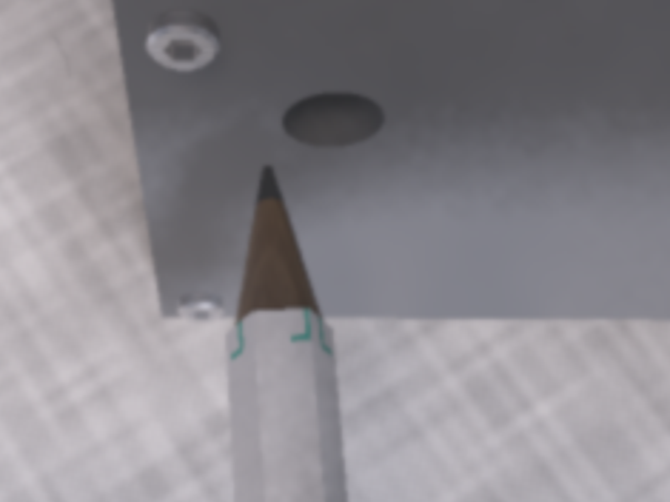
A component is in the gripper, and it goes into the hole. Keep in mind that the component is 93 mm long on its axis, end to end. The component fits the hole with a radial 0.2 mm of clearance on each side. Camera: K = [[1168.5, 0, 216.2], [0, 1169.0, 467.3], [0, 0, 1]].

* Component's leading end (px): [267, 167]
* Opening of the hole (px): [333, 121]
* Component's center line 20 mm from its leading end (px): [282, 374]
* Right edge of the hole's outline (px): [384, 119]
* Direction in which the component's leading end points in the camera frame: [-0.05, -0.95, 0.32]
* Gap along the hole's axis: 6.9 mm
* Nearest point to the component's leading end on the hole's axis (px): [334, 187]
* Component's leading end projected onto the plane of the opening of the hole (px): [267, 99]
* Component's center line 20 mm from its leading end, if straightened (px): [267, 380]

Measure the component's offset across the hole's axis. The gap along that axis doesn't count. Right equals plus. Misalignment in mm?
-6.0 mm

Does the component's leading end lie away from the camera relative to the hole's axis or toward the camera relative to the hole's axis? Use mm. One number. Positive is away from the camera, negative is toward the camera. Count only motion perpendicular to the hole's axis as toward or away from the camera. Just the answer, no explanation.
-4.0

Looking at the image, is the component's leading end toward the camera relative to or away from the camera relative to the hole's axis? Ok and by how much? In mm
4.0 mm toward

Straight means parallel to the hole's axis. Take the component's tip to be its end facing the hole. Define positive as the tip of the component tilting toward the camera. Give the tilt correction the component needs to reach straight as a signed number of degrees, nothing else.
3.7

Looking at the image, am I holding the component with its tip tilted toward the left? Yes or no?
Yes

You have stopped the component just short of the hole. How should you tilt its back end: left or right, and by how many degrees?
Left, 3.7°
